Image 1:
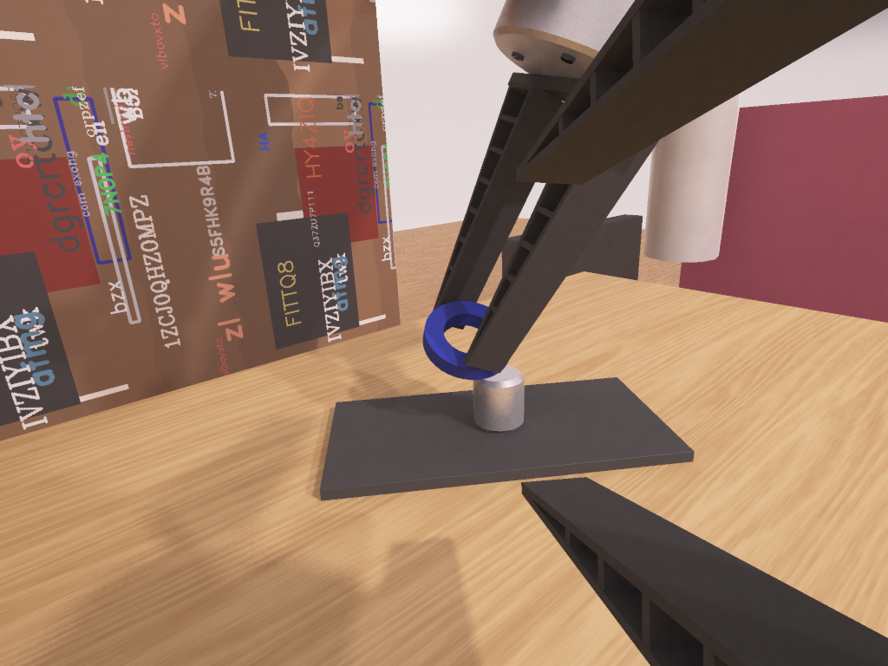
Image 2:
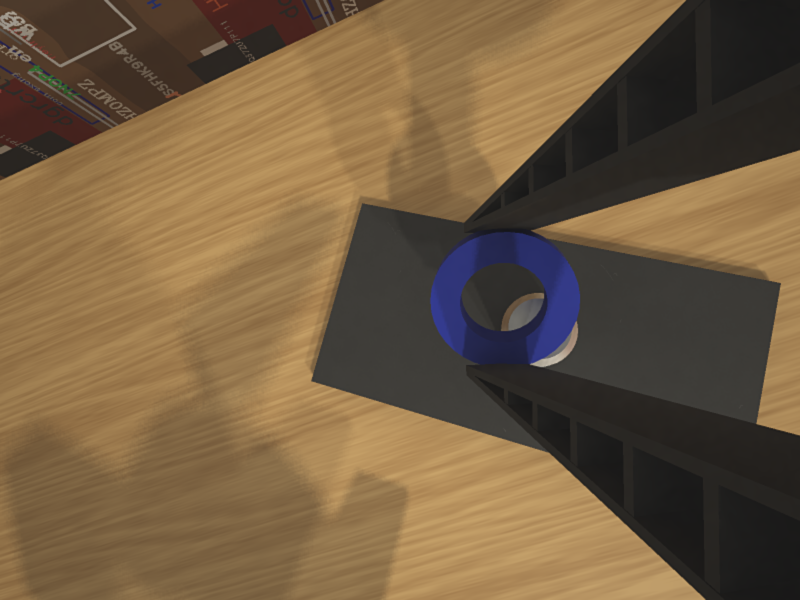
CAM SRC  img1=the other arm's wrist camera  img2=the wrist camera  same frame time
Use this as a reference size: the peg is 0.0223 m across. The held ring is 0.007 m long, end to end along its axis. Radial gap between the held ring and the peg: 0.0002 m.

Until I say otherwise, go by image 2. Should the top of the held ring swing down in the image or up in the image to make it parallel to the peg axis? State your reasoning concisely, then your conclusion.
Leading end at (502, 294)
10 mm back along its center line: (503, 307)
If it were straight, that would be at (502, 287)
The difference has a component of 19.0 px down in the image
At about 3.78 px/mm, that's 19.0 / 3.78 = 5.0 mm
Its top leans asin(5.0 / 10) = 30° that way, so its leading end points up in the image
=> Up

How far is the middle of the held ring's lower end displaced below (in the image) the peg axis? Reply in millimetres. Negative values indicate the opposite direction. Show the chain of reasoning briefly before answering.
Leading end at (502, 294), peg at (539, 328)
Gap along the axis ≈ 12.2 mm
Pushed straight on, it lands at (501, 301)
Its miss has a component of 27.9 px up in the image
Scale that way ≈ 3.27 px/mm
Offset = 27.9 / 3.27 = 8.5 mm
=> -8.5

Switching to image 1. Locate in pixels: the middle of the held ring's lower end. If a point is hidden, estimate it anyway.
(466, 344)

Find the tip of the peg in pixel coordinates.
(498, 372)

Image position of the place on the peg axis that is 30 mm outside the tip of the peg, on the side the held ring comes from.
(497, 306)

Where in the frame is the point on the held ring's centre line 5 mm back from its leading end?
(469, 337)

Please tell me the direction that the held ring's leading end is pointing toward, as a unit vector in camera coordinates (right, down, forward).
[-0.15, 0.67, 0.73]

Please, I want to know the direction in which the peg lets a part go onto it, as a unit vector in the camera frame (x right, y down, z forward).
[0.05, 0.94, 0.33]

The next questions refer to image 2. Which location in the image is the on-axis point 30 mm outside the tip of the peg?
(550, 314)

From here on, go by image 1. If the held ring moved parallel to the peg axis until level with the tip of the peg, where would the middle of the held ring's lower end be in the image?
(467, 370)

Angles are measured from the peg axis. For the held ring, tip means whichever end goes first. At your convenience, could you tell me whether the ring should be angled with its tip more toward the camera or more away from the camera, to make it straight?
Toward

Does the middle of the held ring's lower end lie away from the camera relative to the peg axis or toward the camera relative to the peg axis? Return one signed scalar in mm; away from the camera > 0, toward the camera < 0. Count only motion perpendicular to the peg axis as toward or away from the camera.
3.1

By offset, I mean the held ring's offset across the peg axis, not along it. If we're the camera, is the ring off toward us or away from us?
away from us
